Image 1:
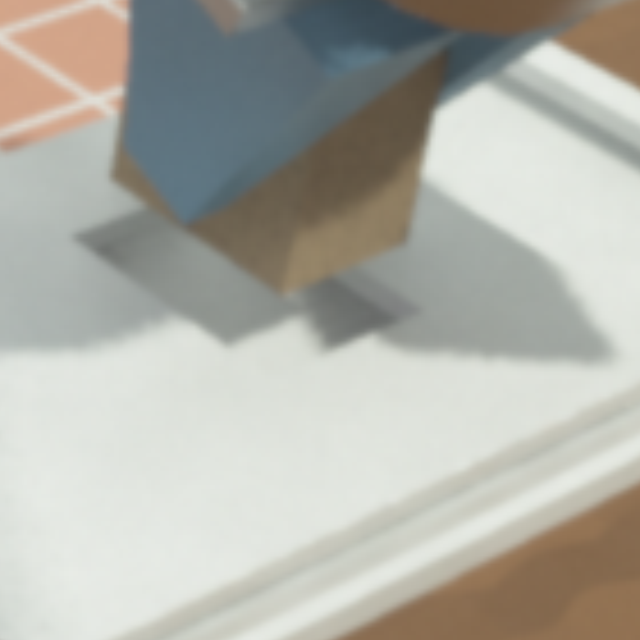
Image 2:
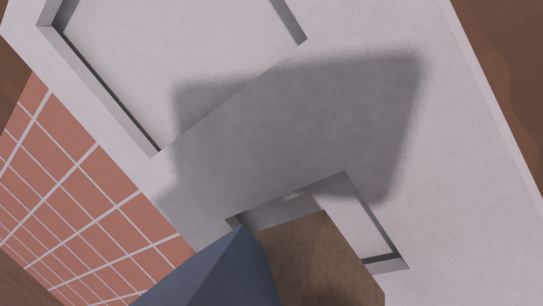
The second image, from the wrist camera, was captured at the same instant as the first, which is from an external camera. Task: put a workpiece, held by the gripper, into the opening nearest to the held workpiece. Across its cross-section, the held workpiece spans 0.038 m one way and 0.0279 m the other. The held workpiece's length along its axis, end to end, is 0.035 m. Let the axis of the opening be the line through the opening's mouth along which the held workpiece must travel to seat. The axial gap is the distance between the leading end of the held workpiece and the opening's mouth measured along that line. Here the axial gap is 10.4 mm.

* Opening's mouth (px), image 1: [244, 273]
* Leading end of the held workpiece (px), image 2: [292, 266]
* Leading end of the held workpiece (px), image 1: [256, 211]
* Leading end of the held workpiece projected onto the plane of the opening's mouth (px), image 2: [301, 238]
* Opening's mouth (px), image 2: [307, 241]
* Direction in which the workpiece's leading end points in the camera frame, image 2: [0.33, -0.47, 0.82]

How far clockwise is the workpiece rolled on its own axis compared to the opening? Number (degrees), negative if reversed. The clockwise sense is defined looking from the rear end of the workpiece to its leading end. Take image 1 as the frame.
0.0
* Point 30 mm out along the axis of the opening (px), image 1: [276, 113]

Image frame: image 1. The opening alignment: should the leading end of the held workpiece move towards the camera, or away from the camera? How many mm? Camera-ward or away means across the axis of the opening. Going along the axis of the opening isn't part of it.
2.2 mm towards

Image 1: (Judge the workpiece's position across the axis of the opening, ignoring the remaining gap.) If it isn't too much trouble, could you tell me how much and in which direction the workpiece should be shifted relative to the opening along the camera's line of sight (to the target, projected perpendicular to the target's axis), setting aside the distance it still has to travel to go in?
2.2 mm toward the camera
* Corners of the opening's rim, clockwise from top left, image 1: [69, 236], [221, 177], [424, 310], [270, 378]
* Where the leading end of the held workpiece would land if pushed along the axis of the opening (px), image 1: [245, 265]
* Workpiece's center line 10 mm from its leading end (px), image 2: [280, 301]
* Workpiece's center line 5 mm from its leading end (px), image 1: [261, 185]
